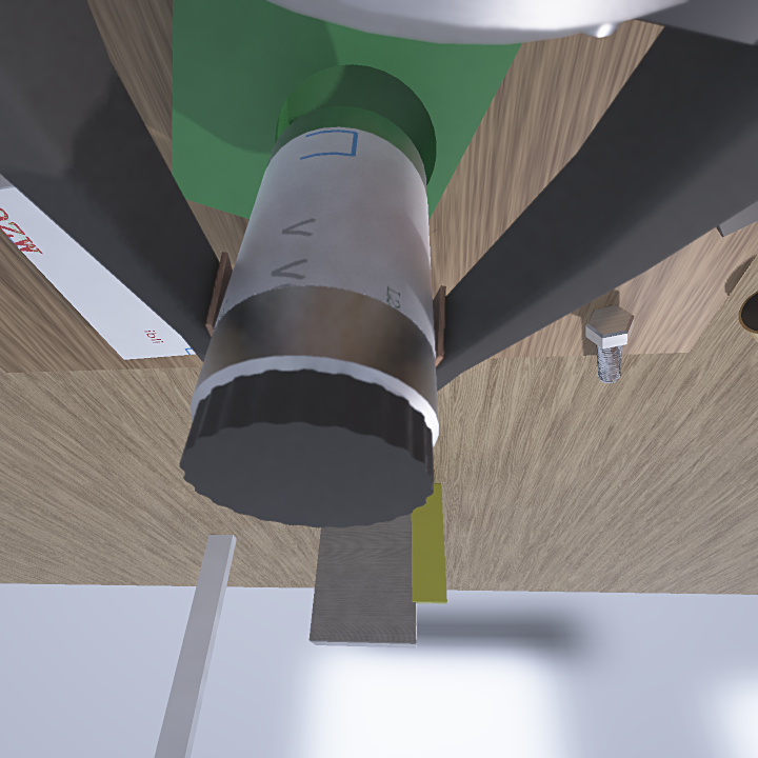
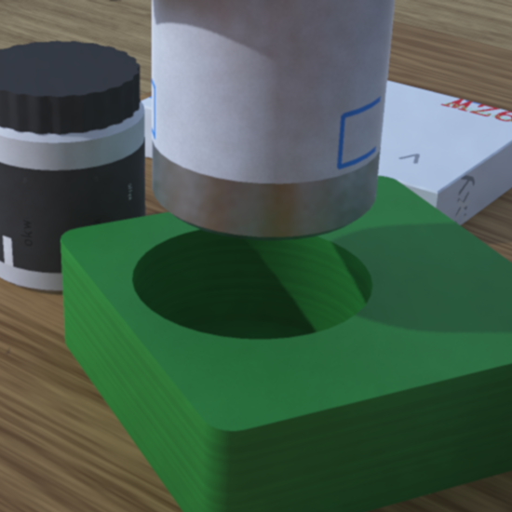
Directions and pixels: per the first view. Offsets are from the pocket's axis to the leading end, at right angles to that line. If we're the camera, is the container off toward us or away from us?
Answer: toward us
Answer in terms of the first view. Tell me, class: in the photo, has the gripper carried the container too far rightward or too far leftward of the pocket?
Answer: It has carried it too far leftward.
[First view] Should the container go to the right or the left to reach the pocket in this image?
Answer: The right
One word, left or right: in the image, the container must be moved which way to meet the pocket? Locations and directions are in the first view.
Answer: right
